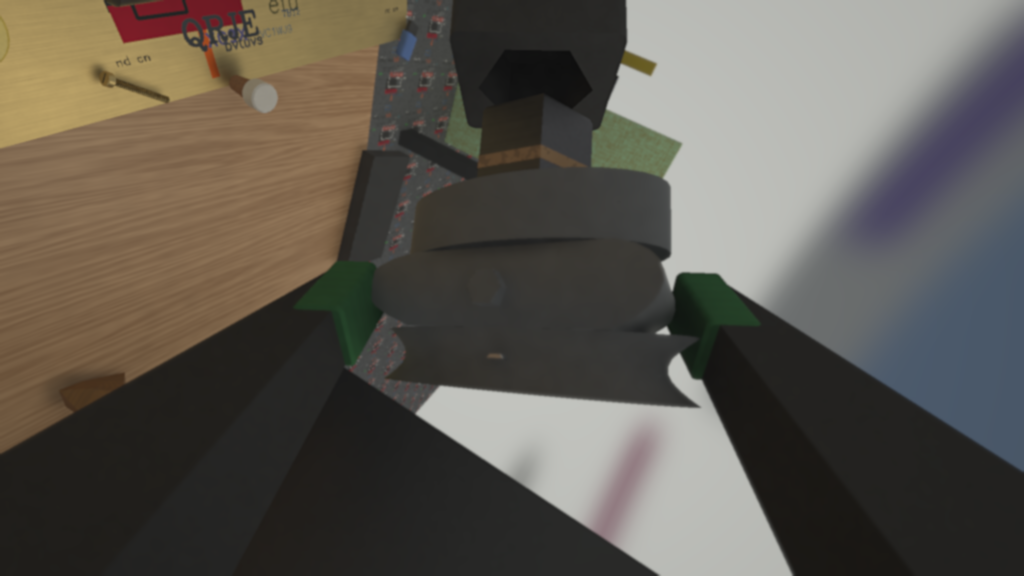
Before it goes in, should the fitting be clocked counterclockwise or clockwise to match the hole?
clockwise
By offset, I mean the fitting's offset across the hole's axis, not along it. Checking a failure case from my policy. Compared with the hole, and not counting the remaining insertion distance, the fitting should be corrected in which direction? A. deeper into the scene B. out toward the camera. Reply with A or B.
A
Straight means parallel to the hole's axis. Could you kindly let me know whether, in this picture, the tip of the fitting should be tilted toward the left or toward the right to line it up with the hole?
The tip should be tilted toward the left.
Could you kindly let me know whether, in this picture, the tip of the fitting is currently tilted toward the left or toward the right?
The tip is tilted toward the right.
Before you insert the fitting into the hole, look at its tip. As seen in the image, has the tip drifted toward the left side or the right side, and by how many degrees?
The right side, 2 degrees
